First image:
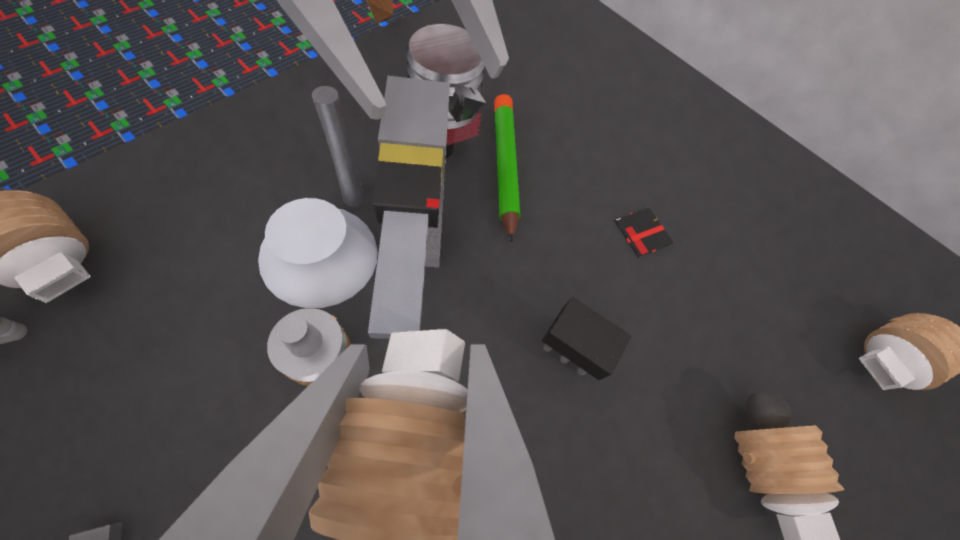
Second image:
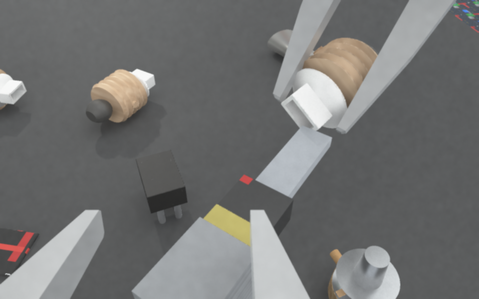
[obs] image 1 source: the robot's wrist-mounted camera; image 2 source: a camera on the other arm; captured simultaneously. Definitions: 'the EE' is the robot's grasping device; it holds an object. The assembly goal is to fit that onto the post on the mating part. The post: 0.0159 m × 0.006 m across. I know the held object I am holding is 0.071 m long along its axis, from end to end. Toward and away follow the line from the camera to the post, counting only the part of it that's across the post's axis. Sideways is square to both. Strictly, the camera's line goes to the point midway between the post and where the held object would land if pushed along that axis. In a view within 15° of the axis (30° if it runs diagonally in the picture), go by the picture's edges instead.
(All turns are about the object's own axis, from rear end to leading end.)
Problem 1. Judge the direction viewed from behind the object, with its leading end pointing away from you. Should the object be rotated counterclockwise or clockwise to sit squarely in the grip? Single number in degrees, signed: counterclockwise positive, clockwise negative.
-27.7
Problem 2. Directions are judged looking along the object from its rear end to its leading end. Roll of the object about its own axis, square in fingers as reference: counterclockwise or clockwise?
Counterclockwise
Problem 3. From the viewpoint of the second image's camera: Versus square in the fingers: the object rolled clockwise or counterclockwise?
Clockwise
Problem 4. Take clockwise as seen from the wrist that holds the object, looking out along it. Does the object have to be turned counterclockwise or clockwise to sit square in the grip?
Clockwise
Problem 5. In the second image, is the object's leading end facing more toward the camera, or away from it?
Toward
